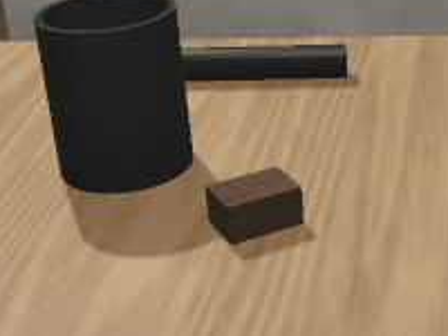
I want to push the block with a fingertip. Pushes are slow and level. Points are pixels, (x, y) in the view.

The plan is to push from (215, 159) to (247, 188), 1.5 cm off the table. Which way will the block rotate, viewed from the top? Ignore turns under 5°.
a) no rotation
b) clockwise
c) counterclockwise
a
